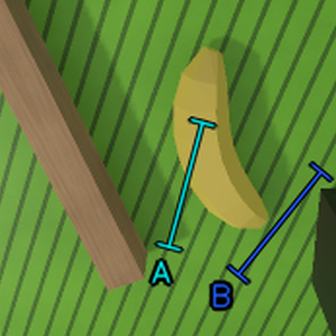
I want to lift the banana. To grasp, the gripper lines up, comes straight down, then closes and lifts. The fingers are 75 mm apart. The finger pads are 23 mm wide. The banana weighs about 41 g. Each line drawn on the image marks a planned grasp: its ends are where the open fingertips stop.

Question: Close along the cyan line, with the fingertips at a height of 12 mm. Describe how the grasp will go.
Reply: A finger hits the banana on the way in.
